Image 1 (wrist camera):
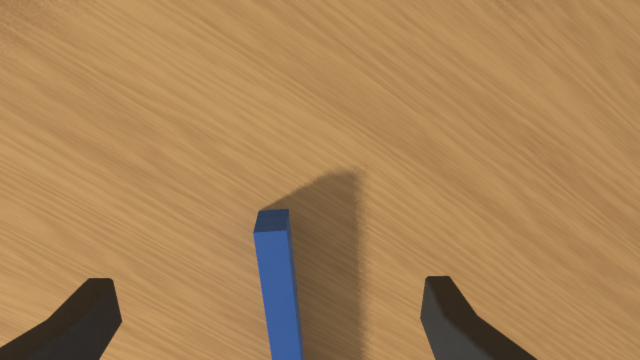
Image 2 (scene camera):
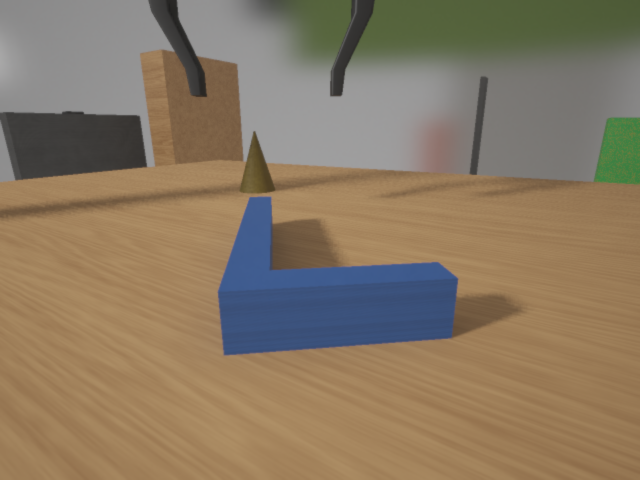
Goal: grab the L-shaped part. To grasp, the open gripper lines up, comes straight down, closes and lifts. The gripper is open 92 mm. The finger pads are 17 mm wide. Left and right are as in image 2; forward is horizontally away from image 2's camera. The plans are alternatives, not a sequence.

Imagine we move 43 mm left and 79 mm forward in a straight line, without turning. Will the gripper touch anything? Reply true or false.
false

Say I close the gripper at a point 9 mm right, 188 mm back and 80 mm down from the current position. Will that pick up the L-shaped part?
No

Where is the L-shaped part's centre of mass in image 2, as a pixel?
(277, 257)

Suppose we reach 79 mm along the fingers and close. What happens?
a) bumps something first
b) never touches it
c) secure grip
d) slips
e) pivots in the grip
b

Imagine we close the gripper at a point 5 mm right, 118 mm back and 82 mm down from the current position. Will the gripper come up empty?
No.

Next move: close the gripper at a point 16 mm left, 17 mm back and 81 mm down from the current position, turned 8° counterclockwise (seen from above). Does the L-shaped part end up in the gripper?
Yes

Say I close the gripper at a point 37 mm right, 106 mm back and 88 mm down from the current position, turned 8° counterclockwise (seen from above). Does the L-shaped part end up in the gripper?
Yes

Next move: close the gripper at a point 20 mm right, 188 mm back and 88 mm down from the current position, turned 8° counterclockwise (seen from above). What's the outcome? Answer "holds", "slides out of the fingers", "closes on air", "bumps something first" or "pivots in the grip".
bumps something first

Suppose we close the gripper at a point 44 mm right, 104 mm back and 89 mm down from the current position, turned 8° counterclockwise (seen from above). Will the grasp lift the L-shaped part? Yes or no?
No

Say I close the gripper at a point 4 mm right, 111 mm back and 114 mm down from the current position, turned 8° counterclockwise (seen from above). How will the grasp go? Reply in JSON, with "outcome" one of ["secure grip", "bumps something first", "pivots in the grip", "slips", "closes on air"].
{"outcome": "bumps something first"}

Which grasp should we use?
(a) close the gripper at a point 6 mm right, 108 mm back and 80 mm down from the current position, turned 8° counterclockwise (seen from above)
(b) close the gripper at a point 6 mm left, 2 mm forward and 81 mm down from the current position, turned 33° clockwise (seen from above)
(a)
